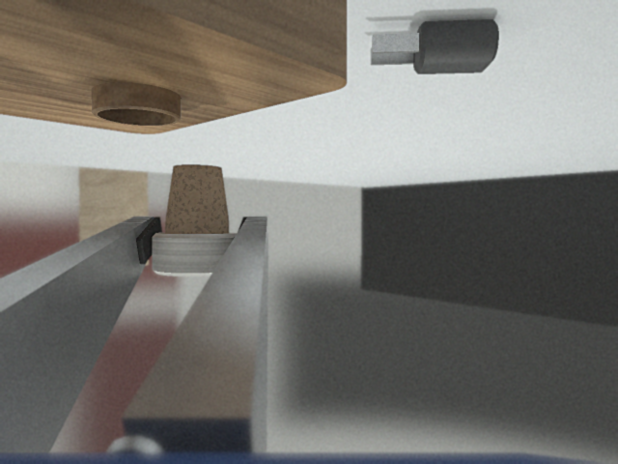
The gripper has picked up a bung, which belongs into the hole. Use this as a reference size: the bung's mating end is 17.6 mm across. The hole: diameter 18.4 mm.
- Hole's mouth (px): (137, 117)
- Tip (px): (197, 167)
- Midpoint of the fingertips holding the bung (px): (203, 227)
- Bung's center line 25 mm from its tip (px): (197, 255)
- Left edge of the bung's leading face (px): (173, 166)
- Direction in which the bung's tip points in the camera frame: [0.01, -1.00, -0.03]
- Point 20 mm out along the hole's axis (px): (138, 197)
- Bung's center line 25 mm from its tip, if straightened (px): (198, 255)
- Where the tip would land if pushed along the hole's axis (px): (197, 129)

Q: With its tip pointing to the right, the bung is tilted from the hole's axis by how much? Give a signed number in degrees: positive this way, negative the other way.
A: 0.4

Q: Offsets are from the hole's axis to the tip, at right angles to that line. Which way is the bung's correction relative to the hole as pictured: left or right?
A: Left

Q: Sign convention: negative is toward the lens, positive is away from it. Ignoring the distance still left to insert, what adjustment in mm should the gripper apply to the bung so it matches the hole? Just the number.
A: -12

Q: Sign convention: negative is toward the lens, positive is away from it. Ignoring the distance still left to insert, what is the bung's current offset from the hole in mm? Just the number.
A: 12
